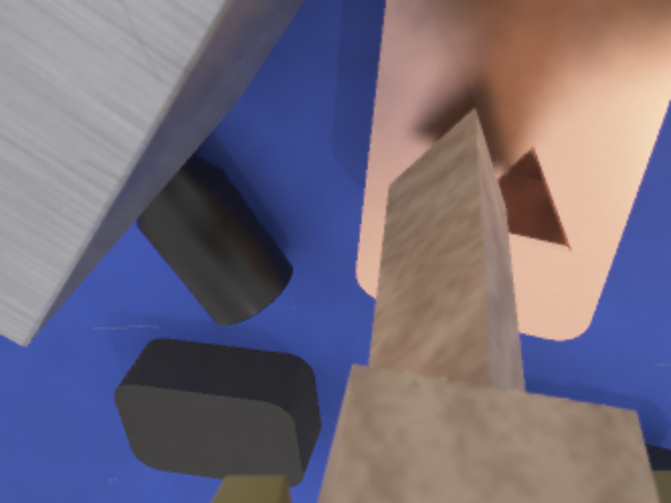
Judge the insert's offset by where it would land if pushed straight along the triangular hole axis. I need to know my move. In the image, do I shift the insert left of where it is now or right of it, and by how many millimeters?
Right of it, 13 mm
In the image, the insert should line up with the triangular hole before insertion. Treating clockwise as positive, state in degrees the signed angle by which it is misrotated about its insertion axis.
+5°
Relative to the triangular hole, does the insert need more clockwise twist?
No.
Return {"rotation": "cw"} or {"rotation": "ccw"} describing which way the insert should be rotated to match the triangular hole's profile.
{"rotation": "ccw"}
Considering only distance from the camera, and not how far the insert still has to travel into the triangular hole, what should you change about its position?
Move it farther from the camera
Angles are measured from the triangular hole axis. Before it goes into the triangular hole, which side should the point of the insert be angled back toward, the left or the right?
It should be angled back toward the right.
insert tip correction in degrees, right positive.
9
